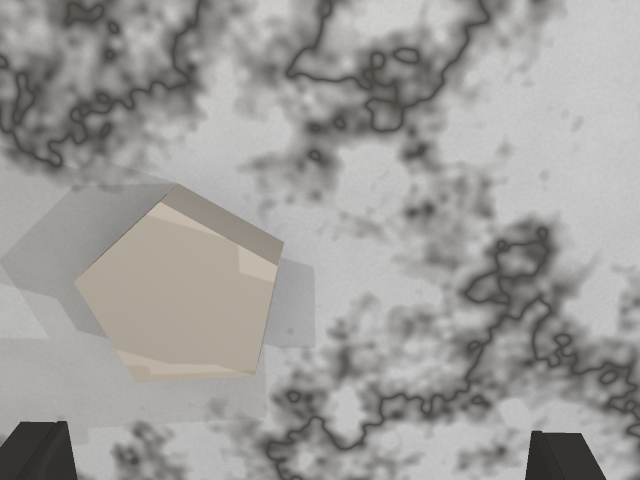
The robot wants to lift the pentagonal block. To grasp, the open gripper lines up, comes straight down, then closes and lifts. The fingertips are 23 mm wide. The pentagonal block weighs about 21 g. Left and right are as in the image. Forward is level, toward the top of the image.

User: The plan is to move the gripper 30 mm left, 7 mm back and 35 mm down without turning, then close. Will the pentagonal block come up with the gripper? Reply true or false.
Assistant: false

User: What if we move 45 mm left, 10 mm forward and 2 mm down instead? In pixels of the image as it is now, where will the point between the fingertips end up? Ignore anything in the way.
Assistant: (82, 420)
